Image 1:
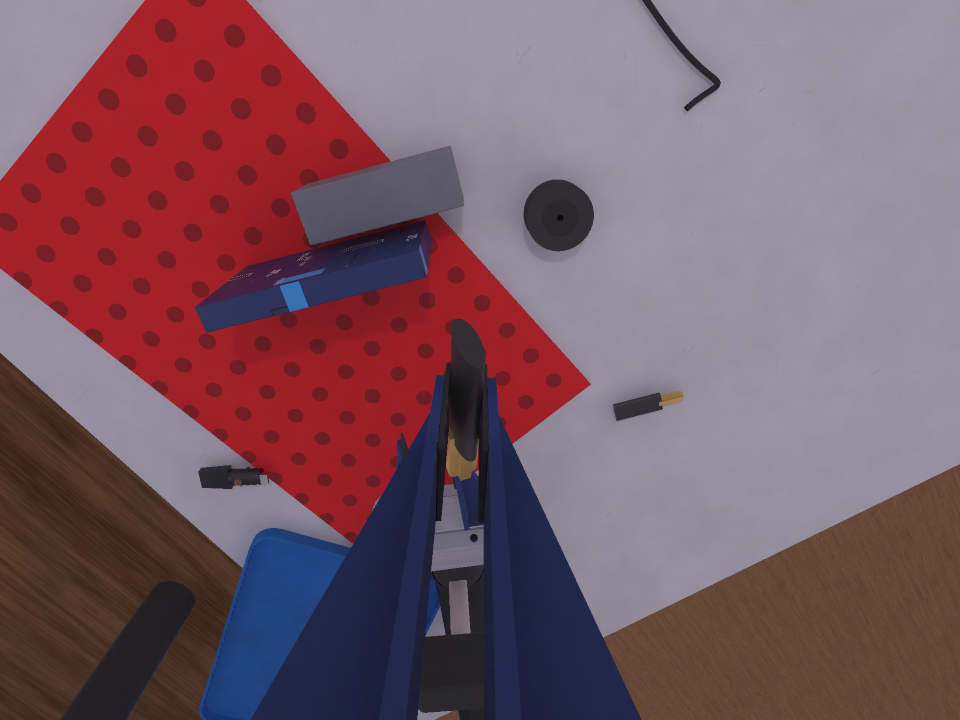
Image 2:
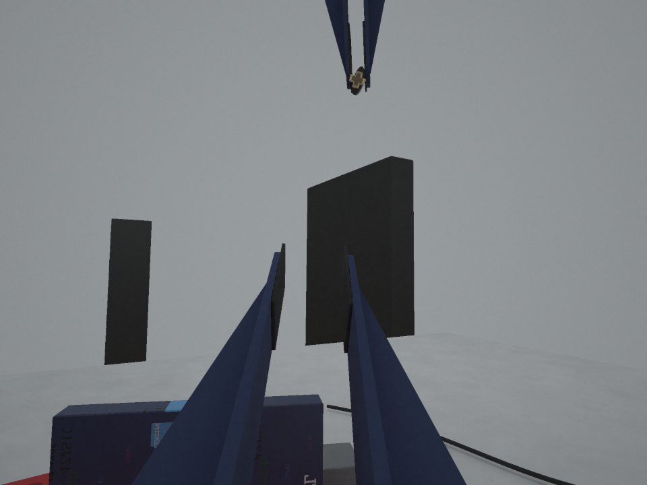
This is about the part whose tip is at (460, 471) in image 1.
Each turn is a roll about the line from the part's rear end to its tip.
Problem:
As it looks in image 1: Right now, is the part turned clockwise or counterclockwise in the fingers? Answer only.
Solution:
counterclockwise
